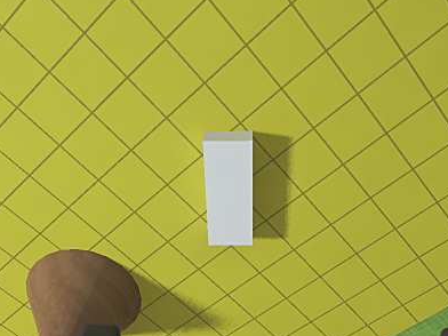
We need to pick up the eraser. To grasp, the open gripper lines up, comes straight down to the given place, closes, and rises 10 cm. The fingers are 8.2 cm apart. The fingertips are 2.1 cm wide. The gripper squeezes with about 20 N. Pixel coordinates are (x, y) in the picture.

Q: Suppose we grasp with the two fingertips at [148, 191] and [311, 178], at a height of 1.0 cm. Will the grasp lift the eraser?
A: Yes
